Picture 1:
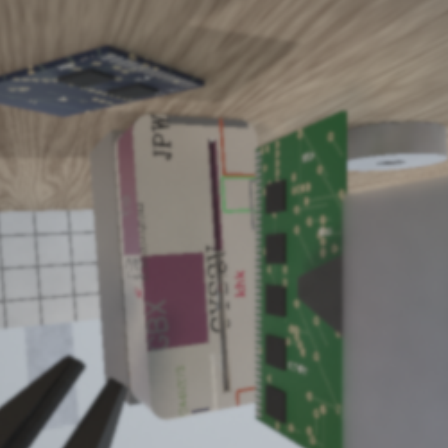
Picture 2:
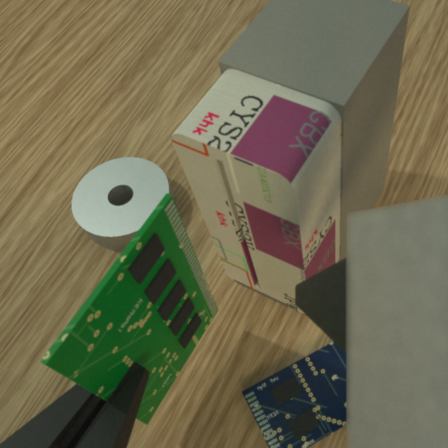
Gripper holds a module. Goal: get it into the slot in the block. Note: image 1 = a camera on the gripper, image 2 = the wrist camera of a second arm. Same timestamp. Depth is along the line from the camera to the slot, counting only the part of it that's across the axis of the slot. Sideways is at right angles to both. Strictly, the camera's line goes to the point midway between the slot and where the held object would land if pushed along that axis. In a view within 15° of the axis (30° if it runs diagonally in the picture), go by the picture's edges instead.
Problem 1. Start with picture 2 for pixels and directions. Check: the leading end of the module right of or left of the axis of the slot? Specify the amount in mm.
left, 6.7 mm

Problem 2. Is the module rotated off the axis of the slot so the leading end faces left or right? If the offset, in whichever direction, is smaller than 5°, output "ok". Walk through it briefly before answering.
Leading end at (198, 263)
30 mm back along its center line: (145, 342)
If it were straight, that would be at (144, 341)
The difference has a component of 2.0 px right
At about 3.35 px/mm, that's 2.0 / 3.35 = 0.6 mm
Its rear end leans asin(0.6 / 30) = 1° that way, so its leading end points left
Answer: ok

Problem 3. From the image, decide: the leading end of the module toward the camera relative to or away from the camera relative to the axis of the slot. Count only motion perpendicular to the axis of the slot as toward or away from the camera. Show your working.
Picture 2: leading end at (198, 263), slot at (241, 236)
Picture 1: leading end at (257, 283), slot at (219, 266)
Let g be the gap along the axis, d the offset away from picture 2's camera, and s the offset to the right in picture 2
s ≈ -6.7 mm
In picture 2 it looks 15.4 mm out along the axis: 0.93 g + 0.38 d + 0.01 s = 15.4
In picture 1 it looks 4.9 mm across the axis (down is positive): -0.93 d - 0.36 s = 4.9
Solving: g = 17.7 mm, d = -2.7 mm
Answer: toward

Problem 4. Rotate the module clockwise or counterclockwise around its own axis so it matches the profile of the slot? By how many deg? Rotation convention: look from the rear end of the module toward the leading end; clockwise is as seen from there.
counterclockwise, 4°
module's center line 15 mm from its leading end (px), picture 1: (278, 285)
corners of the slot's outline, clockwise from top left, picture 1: (209, 144), (215, 145), (229, 385), (224, 386)
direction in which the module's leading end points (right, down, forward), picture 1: [-0.47, 0.00, 0.88]
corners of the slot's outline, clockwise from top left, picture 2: (216, 163), (222, 165), (258, 285), (254, 283)
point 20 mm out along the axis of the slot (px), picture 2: (210, 282)
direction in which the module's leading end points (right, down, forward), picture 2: [0.44, -0.80, 0.40]
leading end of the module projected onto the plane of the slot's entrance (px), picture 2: (227, 222)
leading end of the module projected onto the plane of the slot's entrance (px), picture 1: (234, 281)

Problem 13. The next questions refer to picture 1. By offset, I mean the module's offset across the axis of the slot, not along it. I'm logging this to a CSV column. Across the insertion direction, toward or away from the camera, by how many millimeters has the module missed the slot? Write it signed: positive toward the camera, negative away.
-5.4

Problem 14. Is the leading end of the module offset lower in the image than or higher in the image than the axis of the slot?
lower

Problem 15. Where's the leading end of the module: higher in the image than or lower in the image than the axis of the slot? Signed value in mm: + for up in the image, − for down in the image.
-4.7
